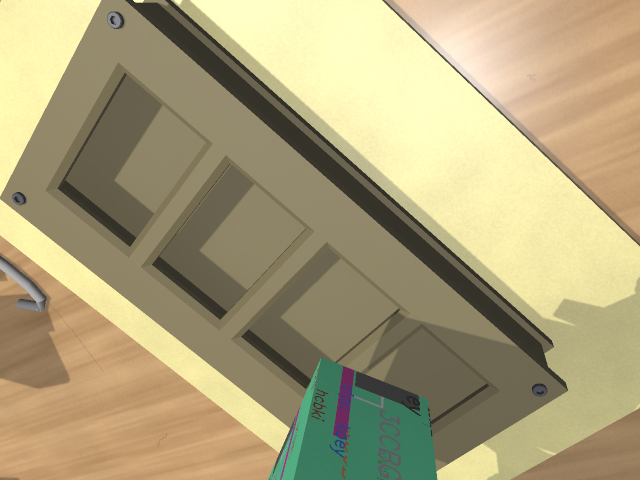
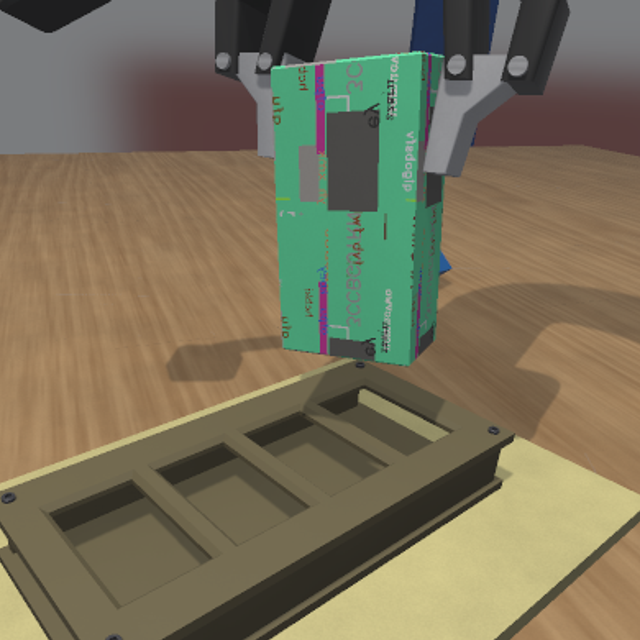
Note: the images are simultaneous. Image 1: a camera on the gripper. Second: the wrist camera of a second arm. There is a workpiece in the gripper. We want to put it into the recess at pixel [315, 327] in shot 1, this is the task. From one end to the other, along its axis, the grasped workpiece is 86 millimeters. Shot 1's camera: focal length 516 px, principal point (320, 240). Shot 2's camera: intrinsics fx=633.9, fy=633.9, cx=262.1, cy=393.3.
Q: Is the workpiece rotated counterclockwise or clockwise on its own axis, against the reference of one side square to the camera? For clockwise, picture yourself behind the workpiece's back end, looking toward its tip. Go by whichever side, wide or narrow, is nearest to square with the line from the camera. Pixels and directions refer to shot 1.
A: Clockwise
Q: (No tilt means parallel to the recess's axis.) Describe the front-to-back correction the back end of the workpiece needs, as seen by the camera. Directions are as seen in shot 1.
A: Leaning away from the camera
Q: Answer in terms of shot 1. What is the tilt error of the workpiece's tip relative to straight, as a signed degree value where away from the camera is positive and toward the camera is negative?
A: +6°
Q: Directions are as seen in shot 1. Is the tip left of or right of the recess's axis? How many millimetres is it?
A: Right, 16.0 mm
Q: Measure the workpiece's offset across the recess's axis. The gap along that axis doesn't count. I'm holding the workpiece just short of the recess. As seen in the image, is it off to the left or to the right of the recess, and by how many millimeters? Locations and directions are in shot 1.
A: To the right, 16.0 mm
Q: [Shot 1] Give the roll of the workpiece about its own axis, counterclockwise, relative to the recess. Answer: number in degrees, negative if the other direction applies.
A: 20
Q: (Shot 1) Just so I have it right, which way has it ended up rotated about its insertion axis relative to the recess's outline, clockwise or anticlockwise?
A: Anticlockwise
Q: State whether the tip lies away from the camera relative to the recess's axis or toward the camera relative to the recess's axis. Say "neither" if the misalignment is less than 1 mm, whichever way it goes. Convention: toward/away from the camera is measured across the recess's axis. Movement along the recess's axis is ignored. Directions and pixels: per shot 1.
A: Away
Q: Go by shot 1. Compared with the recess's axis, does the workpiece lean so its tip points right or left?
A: Left
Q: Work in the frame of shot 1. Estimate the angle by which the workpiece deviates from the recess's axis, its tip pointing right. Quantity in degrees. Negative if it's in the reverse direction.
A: -3
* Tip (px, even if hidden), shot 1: (341, 444)
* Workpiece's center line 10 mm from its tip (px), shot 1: (337, 474)
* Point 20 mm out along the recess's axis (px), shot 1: (299, 369)
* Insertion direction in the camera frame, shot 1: [0.21, -0.41, 0.89]
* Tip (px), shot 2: (358, 345)
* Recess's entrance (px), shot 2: (314, 444)
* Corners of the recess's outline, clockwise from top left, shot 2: (242, 429), (300, 406), (390, 460), (331, 491)
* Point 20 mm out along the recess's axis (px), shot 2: (318, 394)
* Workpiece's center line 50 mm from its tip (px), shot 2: (359, 191)
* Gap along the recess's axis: 32.9 mm
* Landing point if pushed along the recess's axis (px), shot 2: (349, 428)
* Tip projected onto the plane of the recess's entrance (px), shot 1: (359, 363)
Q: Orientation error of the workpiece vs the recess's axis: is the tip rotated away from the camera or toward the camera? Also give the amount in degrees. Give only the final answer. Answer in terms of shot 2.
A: Toward, 5°
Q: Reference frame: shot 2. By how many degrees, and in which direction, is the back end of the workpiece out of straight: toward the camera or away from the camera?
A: 5°, away from the camera
